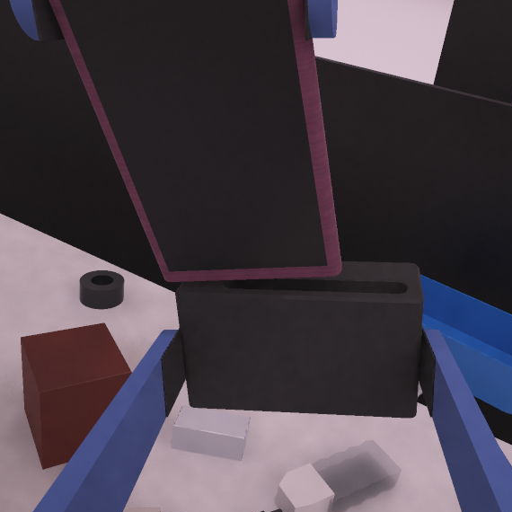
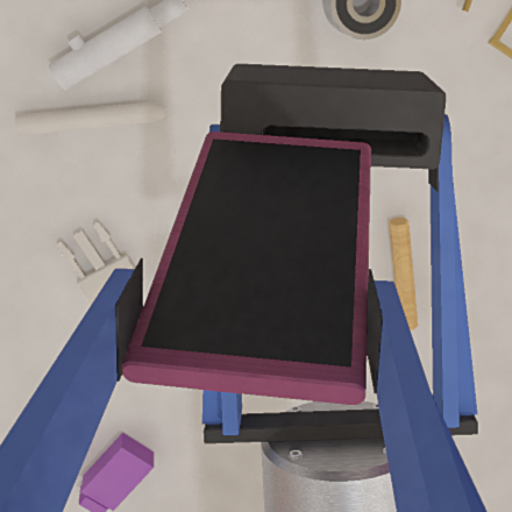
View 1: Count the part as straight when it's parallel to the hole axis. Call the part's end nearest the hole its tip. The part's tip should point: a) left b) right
a
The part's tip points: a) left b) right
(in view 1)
b
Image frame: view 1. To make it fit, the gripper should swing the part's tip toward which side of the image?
Left
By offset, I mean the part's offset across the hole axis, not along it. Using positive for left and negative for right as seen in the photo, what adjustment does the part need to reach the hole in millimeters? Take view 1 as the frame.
-18.9 mm
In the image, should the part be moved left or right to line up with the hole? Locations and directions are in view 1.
Right
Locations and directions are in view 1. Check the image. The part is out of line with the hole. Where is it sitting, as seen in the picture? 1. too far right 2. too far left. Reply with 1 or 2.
2
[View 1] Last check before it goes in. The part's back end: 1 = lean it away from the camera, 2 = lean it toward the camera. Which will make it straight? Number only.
1
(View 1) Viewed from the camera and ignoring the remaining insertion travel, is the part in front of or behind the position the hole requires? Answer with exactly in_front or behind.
behind
